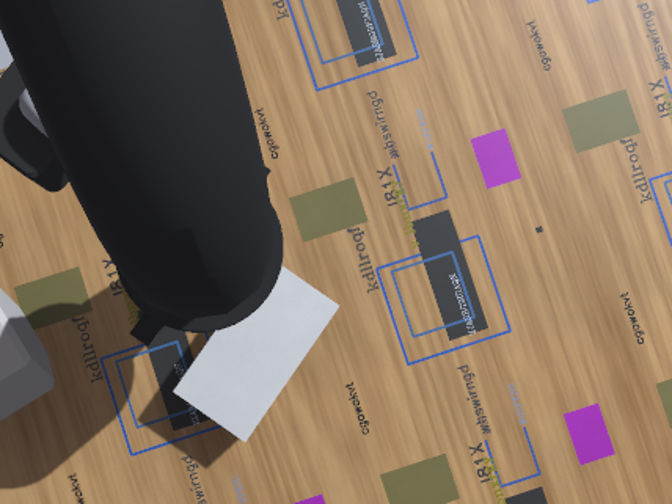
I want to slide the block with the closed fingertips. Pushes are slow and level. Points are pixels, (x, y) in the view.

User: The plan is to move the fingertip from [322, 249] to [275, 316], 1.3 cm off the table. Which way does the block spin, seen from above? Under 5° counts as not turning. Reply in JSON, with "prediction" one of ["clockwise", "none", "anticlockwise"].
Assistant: {"prediction": "none"}
